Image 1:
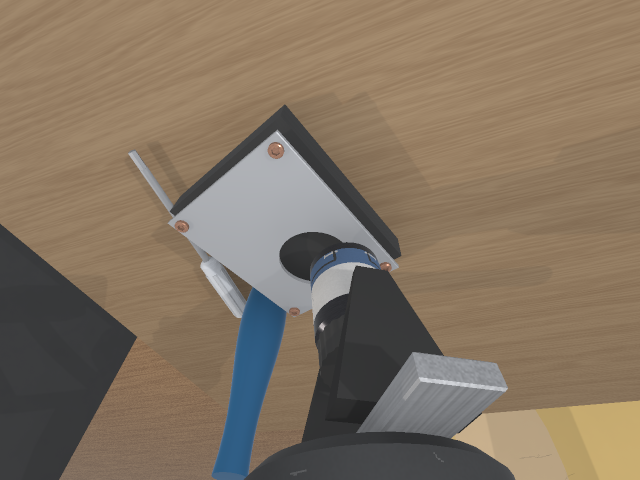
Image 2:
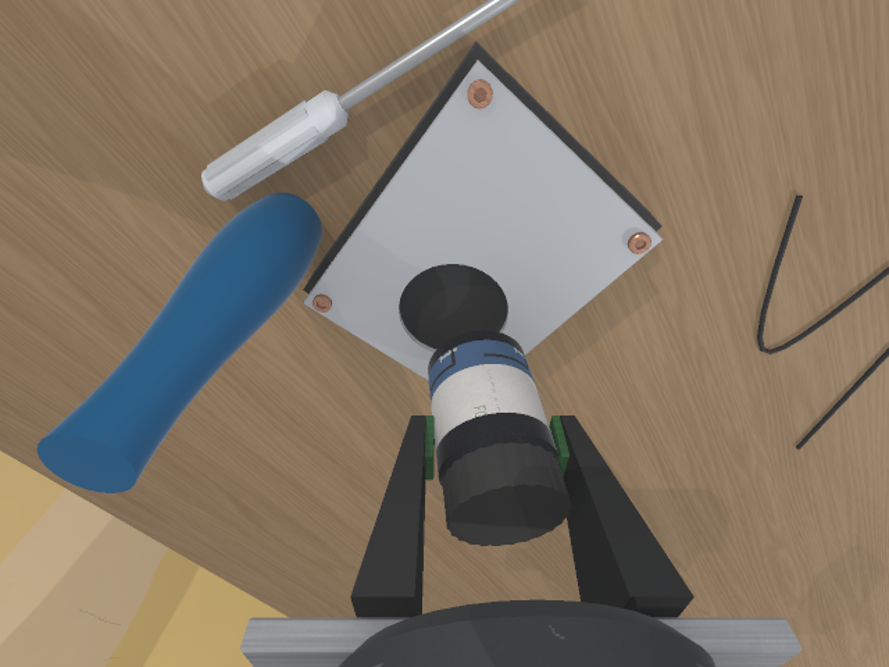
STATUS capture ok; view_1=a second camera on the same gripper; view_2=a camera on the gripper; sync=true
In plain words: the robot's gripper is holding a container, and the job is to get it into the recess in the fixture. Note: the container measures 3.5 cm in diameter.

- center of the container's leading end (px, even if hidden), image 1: [343, 268]
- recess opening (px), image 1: [314, 260]
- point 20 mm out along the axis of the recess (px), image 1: [312, 287]
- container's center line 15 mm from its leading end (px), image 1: [348, 288]
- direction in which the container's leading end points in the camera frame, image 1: [-0.07, -0.55, 0.83]
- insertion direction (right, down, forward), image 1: [0.05, -0.65, 0.76]
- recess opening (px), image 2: [453, 313]
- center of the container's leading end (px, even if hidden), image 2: [475, 363]
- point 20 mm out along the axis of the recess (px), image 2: [451, 347]
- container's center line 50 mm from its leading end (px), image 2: [503, 491]
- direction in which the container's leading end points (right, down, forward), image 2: [-0.10, -0.66, 0.75]
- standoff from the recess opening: 11 mm
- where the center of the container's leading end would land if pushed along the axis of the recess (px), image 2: [475, 344]
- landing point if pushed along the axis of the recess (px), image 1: [343, 253]
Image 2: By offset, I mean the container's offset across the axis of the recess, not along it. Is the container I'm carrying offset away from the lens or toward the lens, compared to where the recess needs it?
It's offset away from the lens.
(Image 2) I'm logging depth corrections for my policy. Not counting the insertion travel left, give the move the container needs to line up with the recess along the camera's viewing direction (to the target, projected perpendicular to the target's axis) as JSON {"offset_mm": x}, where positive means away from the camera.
{"offset_mm": -14}
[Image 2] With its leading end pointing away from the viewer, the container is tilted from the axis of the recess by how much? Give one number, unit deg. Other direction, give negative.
-5
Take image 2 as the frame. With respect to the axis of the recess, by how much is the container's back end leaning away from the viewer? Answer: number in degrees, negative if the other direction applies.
5
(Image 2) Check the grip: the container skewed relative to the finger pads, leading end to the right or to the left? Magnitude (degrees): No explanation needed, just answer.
left, 6°
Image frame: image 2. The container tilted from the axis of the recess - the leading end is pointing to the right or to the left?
left
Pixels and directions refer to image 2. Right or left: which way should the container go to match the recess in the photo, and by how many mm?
Left, 8 mm
